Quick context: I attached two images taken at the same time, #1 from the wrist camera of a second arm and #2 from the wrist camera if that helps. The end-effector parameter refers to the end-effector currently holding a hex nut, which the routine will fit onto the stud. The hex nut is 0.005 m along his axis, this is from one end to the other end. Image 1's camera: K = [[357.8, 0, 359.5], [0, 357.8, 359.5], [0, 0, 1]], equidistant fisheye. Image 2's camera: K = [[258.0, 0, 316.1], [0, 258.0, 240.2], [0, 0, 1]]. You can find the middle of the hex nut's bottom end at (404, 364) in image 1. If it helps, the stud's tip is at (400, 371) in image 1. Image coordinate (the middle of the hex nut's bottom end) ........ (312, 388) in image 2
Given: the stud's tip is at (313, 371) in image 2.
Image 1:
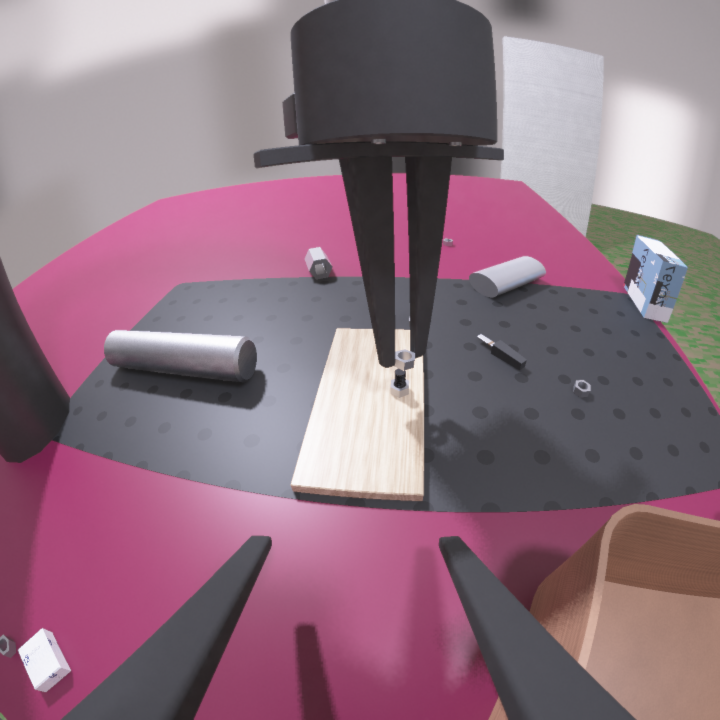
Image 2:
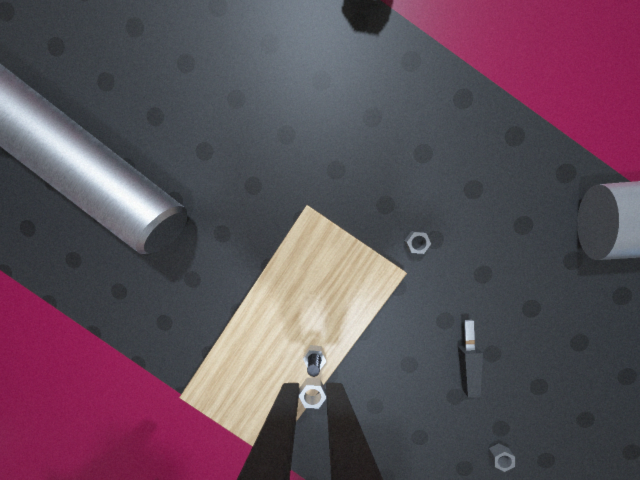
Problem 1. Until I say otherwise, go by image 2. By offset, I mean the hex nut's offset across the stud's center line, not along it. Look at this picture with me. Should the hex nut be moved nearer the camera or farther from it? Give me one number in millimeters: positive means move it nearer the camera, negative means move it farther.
+3 mm
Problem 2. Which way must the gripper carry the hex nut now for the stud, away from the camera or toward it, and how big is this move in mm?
Toward the camera, 3 mm.
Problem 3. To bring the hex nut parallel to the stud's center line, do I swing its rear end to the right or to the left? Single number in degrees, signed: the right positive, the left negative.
-4
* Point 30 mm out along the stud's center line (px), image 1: (400, 321)
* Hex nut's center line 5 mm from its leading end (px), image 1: (404, 355)
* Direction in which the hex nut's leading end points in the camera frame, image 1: [0.00, 0.80, 0.60]
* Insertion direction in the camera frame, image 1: [0.06, 0.78, 0.62]
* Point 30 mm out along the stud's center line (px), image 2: (306, 426)
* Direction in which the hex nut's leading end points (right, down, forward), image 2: [-0.02, -0.11, 0.99]
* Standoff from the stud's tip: 7 mm
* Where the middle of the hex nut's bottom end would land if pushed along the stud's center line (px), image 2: (313, 377)
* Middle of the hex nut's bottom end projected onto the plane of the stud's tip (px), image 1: (403, 374)
